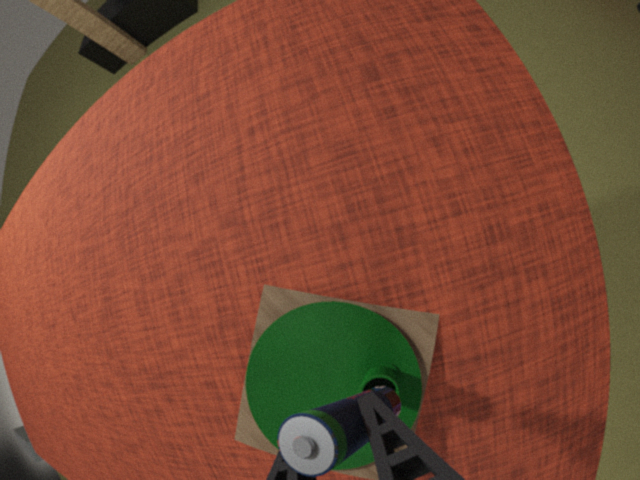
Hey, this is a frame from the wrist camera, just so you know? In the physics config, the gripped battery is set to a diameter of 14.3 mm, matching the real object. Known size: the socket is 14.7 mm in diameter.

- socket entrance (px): (379, 393)
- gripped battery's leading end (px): (381, 405)
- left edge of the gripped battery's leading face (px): (362, 404)
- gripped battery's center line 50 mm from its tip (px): (305, 446)
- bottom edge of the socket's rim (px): (379, 410)
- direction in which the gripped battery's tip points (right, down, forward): [0.47, 0.32, 0.82]
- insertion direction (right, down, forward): [0.20, 0.27, 0.94]
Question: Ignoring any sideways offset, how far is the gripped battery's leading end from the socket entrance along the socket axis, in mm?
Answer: Can't tell exactly from nearly end-on: probably 10 to 24 mm. A side view would help.
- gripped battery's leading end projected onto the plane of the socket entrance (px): (382, 392)
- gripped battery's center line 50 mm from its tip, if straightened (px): (378, 471)
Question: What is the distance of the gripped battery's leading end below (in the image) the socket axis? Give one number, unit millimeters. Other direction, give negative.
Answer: -0.5
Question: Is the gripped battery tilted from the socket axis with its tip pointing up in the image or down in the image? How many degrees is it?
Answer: down, 4°
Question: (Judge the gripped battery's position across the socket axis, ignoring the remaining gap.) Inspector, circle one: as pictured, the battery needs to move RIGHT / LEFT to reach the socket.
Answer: Left
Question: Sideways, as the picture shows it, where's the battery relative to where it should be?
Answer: Too far right
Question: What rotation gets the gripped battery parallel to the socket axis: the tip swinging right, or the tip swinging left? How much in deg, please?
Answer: left, 17°
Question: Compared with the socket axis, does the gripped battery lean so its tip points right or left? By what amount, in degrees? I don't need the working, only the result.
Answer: right, 17°
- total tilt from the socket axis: 17°
